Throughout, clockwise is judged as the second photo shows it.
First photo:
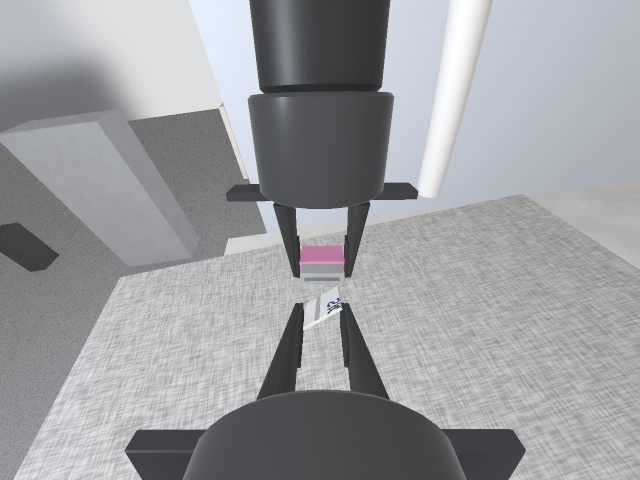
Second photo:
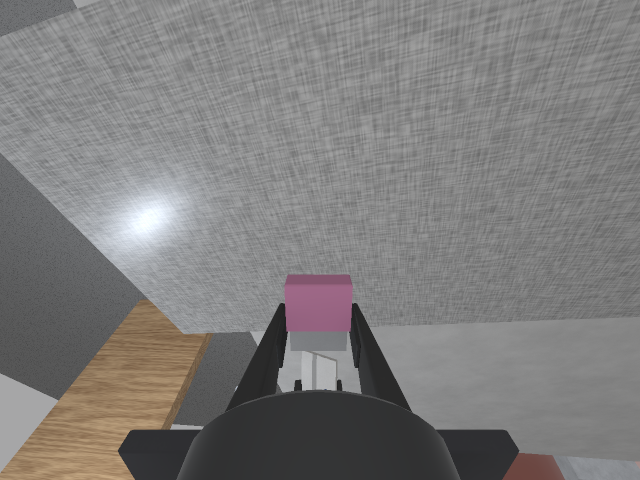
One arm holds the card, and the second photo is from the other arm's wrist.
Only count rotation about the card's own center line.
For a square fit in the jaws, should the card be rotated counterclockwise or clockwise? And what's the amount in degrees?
30 degrees counterclockwise
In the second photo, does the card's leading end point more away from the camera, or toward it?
toward
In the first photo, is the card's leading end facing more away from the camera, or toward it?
away
